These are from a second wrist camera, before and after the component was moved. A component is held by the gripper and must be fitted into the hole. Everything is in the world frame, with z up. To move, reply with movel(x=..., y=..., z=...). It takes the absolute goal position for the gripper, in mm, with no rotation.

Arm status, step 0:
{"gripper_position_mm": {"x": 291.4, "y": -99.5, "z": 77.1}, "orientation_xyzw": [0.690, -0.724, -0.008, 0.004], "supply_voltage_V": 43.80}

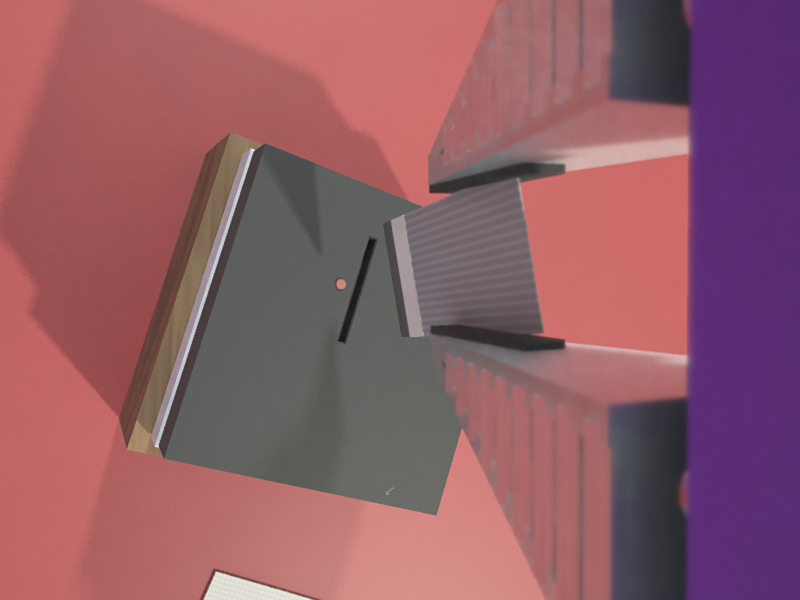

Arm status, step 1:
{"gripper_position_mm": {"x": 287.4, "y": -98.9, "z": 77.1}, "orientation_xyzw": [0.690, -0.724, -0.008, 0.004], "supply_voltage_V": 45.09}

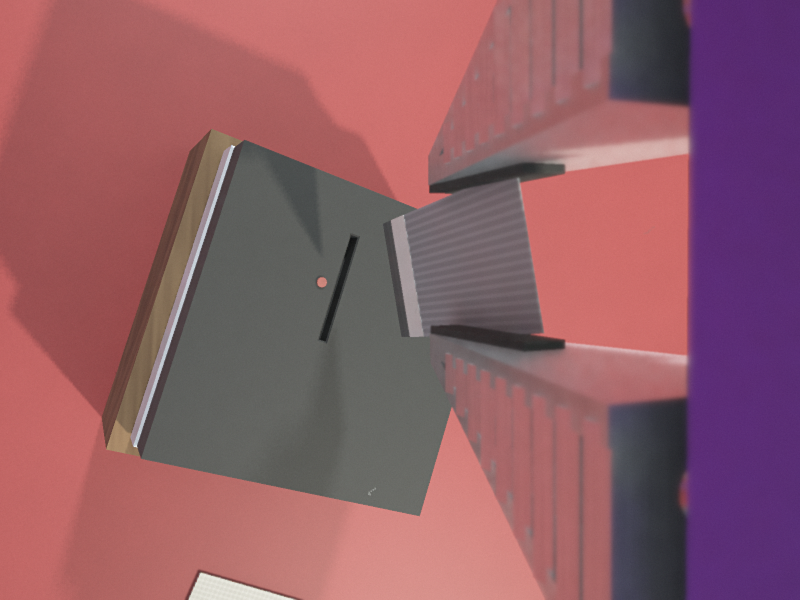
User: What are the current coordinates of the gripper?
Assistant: {"x": 287.4, "y": -98.9, "z": 77.1}
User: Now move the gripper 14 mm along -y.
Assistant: movel(x=287.4, y=-112.9, z=77.1)
